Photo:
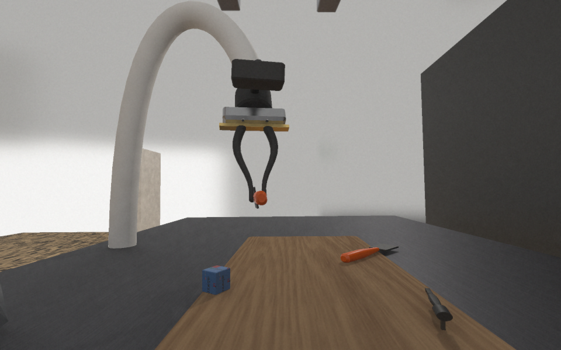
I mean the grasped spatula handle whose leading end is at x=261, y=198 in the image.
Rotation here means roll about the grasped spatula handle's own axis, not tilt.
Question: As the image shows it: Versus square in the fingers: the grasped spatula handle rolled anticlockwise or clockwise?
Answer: anticlockwise

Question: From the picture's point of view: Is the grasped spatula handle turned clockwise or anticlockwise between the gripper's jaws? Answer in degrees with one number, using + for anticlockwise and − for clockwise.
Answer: +10
